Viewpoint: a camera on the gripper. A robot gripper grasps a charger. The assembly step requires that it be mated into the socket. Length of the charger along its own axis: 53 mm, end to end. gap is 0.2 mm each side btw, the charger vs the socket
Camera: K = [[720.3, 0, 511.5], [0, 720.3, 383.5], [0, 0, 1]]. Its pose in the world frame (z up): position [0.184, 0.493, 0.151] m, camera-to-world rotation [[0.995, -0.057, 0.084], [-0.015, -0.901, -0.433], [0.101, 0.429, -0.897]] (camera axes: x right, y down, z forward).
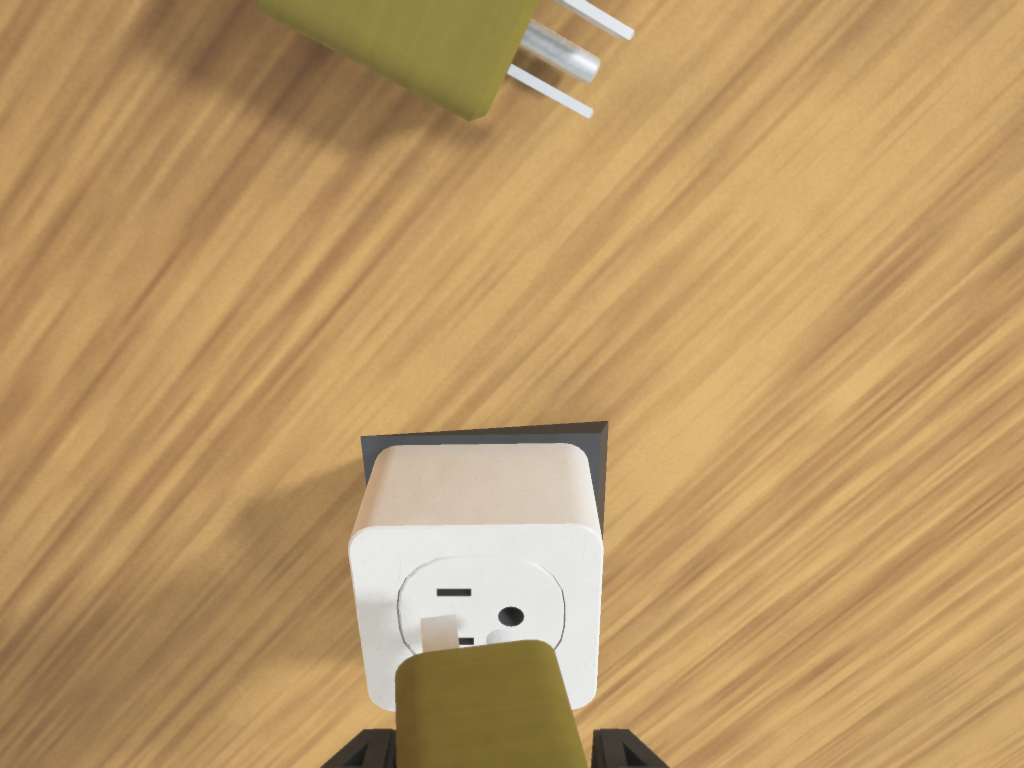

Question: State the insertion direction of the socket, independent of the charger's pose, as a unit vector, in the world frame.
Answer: [0.10, 0.00, -0.99]
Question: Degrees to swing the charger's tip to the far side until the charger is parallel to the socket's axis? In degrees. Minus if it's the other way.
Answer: -0.7
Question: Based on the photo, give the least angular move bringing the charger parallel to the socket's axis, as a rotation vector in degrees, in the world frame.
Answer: [0, -9, 0]
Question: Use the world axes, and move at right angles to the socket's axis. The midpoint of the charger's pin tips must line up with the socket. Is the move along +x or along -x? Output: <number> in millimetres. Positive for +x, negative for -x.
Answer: 2
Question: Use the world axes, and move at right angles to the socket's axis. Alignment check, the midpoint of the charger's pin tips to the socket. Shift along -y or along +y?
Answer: -y
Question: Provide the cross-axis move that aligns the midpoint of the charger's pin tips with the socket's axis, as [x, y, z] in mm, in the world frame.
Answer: [2.3, -2.4, 0.2]
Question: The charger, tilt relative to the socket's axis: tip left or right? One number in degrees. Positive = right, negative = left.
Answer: -9.4
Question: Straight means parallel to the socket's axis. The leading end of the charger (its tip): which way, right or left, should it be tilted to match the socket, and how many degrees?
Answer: Right, 9.4°
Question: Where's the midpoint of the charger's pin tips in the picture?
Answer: [466, 640]
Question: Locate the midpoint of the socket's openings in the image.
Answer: [481, 617]
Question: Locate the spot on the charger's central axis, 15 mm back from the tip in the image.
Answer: [476, 707]
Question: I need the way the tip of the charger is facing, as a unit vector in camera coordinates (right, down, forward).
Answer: [-0.16, -0.43, 0.89]
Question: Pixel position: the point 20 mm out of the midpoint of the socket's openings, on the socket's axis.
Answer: [477, 700]
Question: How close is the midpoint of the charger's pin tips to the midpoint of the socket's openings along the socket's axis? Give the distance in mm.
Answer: 9 mm
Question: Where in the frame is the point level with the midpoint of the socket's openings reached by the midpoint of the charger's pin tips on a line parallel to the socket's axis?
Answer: [469, 607]
